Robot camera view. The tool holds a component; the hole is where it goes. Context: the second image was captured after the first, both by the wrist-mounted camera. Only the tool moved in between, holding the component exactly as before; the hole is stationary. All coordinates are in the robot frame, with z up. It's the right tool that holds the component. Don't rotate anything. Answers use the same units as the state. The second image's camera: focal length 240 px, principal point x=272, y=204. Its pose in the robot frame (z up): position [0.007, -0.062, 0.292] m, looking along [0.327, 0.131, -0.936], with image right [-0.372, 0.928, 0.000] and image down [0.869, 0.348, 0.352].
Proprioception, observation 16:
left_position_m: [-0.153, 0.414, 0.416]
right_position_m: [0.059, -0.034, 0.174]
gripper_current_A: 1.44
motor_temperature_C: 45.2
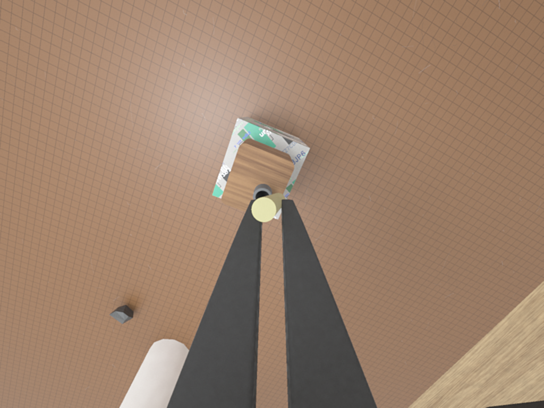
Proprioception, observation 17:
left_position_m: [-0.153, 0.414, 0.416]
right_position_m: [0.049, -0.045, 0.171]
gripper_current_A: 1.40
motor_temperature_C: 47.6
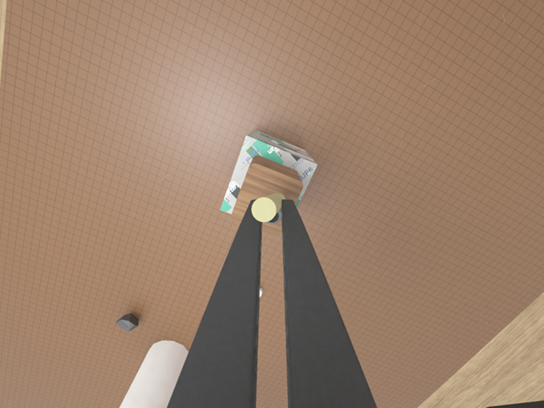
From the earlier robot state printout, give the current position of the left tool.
[-0.153, 0.414, 0.416]
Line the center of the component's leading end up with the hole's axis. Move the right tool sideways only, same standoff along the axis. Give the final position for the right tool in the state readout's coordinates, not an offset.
[0.063, -0.044, 0.171]
